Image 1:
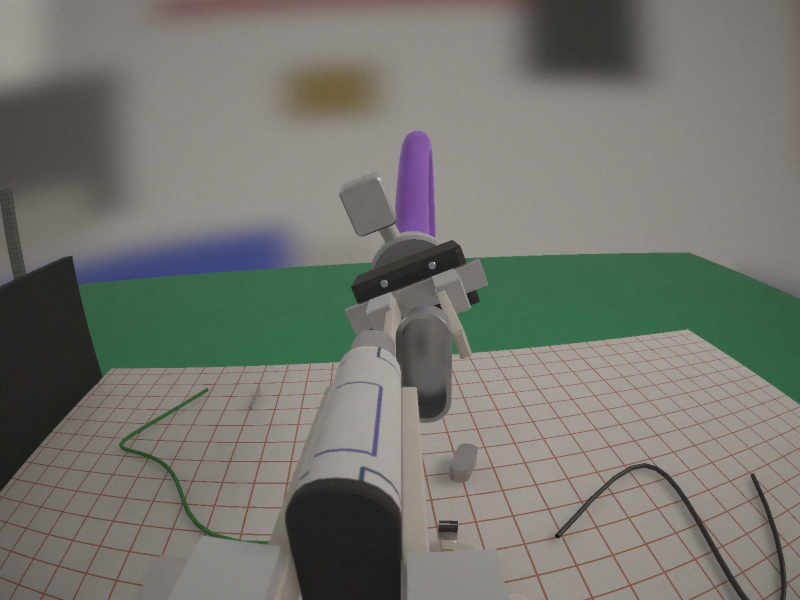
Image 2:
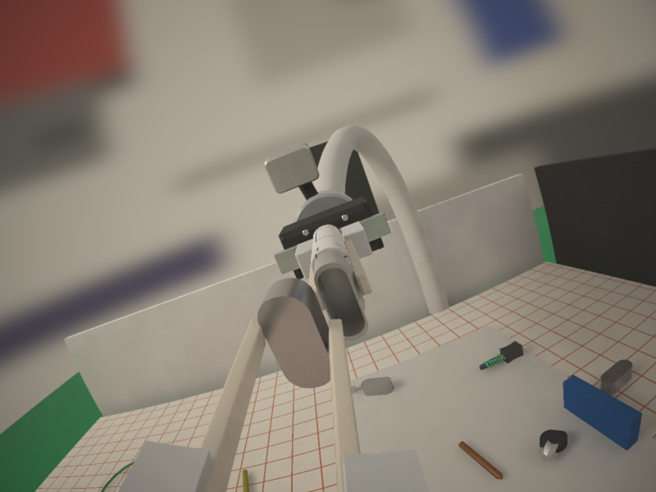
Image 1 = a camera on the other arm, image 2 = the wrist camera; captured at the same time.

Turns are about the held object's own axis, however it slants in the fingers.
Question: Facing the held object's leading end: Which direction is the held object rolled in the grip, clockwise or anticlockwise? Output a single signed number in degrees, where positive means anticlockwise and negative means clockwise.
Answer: -18.9

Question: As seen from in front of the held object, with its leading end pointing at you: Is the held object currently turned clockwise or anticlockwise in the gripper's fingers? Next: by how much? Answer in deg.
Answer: 18.9 deg clockwise

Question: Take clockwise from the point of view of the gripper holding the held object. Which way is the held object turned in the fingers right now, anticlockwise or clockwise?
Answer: anticlockwise
